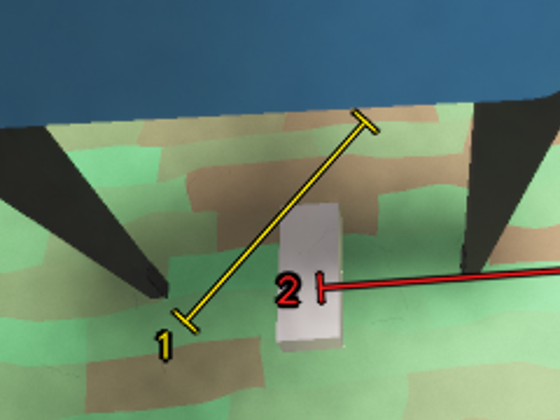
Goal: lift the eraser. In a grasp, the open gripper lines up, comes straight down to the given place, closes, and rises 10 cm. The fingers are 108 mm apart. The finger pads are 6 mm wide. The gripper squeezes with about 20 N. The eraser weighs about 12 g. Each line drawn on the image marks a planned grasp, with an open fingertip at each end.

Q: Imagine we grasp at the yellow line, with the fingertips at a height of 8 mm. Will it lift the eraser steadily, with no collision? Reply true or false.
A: false
